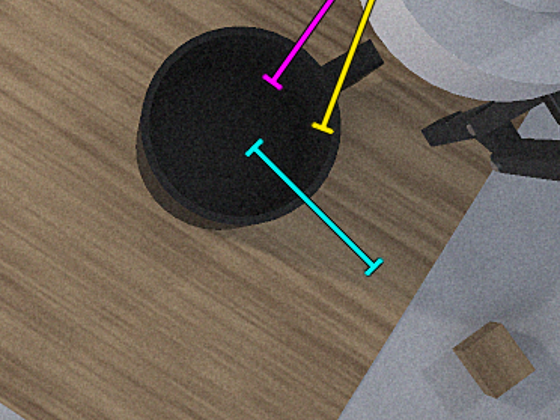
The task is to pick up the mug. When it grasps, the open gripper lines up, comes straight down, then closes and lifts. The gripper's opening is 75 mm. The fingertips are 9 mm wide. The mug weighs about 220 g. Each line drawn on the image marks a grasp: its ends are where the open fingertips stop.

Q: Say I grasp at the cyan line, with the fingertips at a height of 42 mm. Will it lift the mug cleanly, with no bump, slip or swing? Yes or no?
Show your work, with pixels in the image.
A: Open fingertips: (254, 147) and (373, 266)
Way in: clear.
The fingers overlap it by 46 mm from their tips.
Width at the pads: 3 mm
Once gripped, the pads press on it head-on.
Weight: about 220 g
Center of mass: (238, 132), 37 mm horizontally from the middle of where it's gripped
The pads can hold that.
Answer: Yes
